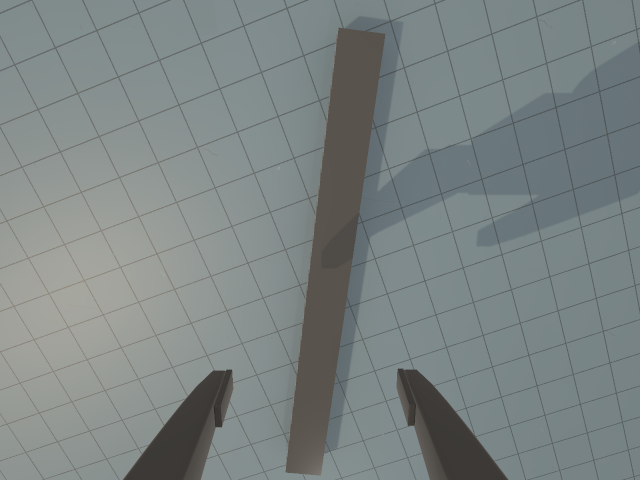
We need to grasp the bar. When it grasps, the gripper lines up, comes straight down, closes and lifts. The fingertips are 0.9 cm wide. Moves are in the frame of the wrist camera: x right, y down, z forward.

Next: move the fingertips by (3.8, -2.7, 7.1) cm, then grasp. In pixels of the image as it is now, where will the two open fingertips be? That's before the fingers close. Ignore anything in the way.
(328, 288) and (443, 288)

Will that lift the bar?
No
